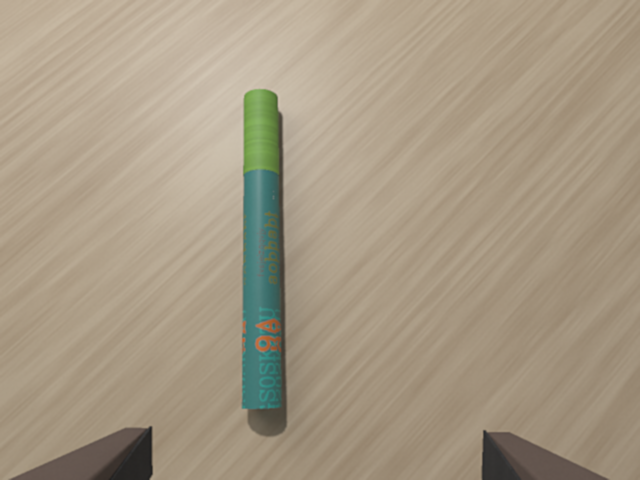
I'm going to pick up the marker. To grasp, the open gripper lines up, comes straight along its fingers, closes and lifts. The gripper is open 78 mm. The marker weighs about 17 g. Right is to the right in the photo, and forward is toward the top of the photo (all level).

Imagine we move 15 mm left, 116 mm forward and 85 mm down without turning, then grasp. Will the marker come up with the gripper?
Yes

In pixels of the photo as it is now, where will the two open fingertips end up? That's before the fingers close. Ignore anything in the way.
(199, 153) and (371, 155)
